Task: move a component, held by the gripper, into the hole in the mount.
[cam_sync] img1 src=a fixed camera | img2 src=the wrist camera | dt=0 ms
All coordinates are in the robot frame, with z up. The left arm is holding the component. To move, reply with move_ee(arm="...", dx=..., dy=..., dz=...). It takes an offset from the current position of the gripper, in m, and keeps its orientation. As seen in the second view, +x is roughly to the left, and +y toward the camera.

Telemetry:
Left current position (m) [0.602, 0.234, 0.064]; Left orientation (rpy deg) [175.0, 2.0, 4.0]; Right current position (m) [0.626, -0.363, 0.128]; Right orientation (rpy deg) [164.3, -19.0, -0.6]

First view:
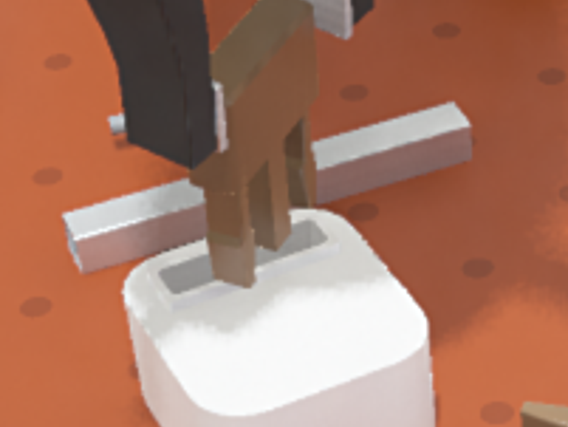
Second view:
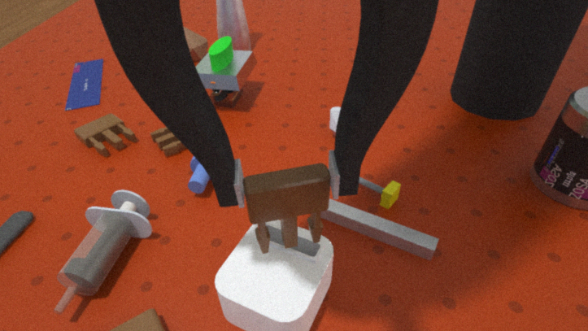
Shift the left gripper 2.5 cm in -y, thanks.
move_ee(arm="left", dx=0.000, dy=-0.025, dz=0.000)
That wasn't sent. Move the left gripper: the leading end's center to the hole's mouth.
move_ee(arm="left", dx=0.001, dy=-0.006, dz=-0.006)
